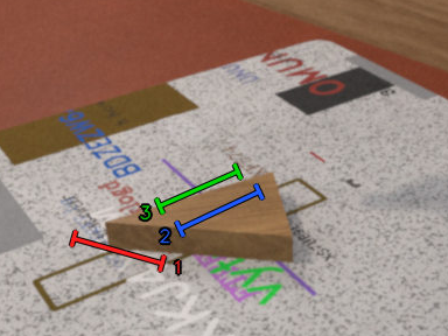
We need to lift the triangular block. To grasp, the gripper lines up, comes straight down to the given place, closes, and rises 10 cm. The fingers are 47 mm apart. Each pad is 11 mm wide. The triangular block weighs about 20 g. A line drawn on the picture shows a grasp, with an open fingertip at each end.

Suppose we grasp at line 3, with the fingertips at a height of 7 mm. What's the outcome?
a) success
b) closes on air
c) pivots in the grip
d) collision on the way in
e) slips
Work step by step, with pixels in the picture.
Open fingertips: (159, 206) and (237, 171)
Way in: clear.
Between the pads: nothing. They close 6 mm to the side of it.
Answer: b
